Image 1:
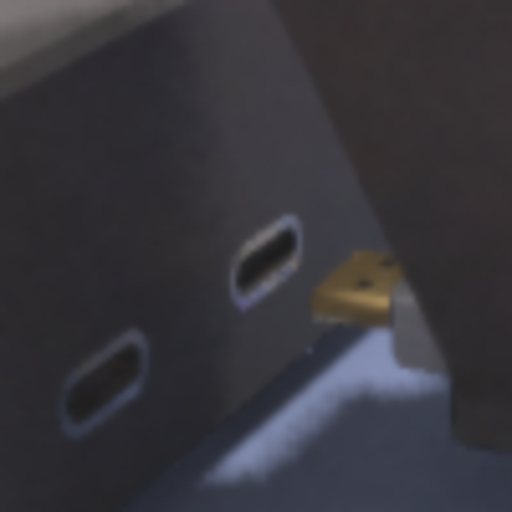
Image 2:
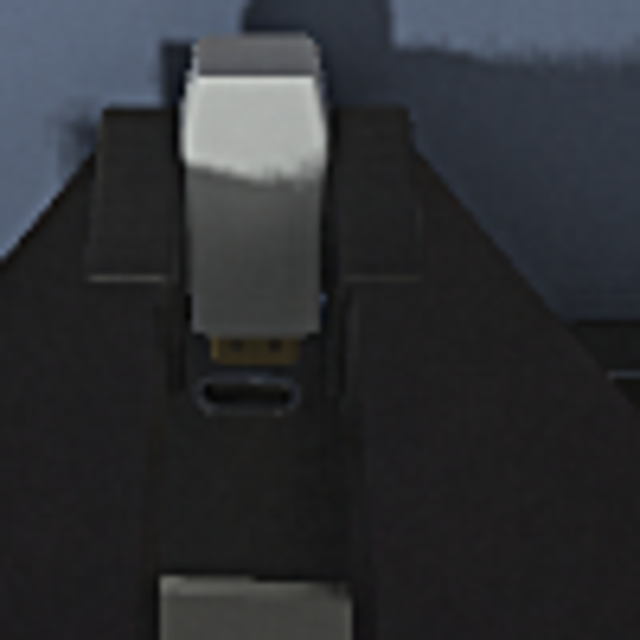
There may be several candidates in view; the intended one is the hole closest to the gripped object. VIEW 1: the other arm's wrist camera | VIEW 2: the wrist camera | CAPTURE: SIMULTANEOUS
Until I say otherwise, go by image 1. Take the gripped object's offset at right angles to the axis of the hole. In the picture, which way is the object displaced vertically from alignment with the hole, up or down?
Down
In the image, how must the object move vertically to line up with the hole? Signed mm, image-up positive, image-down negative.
+1 mm
